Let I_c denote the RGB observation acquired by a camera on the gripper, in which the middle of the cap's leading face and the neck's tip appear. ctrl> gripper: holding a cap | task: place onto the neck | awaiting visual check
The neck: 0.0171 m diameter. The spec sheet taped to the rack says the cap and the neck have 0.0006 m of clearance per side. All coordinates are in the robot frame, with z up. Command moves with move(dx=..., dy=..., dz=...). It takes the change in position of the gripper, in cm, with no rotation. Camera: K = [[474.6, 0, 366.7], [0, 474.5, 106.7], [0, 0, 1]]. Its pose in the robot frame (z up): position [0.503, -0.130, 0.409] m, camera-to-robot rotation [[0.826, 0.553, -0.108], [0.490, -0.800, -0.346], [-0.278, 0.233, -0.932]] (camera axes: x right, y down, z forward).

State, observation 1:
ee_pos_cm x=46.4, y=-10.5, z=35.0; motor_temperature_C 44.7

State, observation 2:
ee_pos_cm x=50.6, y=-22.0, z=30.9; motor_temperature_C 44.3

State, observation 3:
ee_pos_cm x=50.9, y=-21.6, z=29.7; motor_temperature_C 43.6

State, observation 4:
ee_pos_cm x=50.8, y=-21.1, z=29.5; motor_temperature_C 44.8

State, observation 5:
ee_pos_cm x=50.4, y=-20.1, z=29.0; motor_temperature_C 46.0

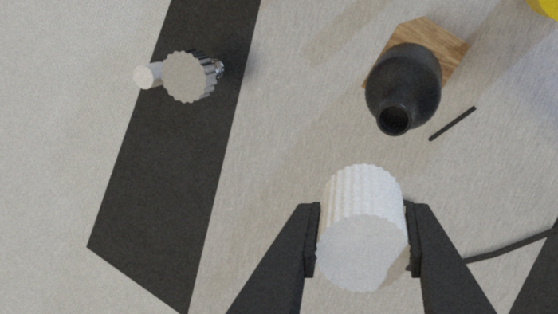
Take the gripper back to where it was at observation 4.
move(dx=0.4, dy=-1.0, dz=0.5)
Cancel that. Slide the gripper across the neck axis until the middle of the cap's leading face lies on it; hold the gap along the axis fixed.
move(dx=0.3, dy=-0.4, dz=0.0)
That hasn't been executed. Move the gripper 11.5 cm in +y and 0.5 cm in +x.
move(dx=0.5, dy=11.5, dz=0.0)
